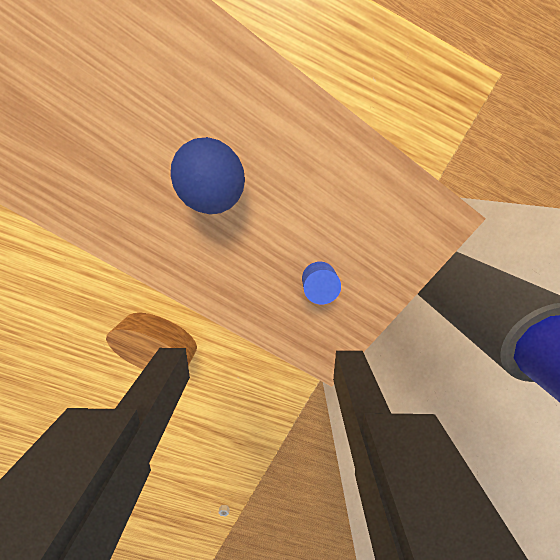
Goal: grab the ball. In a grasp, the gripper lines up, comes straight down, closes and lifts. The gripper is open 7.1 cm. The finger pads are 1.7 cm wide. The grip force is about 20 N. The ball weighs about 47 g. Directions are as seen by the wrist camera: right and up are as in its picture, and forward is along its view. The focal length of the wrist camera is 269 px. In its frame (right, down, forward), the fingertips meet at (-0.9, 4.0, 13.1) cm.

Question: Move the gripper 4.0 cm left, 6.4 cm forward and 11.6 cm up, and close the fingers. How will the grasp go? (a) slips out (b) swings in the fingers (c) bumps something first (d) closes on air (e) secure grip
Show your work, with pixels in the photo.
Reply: Open fingertips: (163, 175) and (260, 176)
Their height above the table: 3.1 cm
Way in: clear.
The fingers overlap it by 2.2 cm from their tips.
Width at the pads: 5.1 cm
Once gripped, the pads press on it about 10° from head-on.
Weight: about 47 g
Center of mass: (209, 177), 0.1 cm horizontally from the middle of where it's gripped
The pads can hold that.
Answer: e

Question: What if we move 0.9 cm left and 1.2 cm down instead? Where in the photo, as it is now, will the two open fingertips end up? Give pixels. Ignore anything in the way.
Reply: (169, 385) and (315, 387)

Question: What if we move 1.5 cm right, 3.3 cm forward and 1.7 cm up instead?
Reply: (231, 318) and (347, 319)

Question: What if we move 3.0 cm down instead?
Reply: (188, 422) and (334, 425)

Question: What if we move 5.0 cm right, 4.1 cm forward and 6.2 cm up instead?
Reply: (288, 245) and (399, 247)
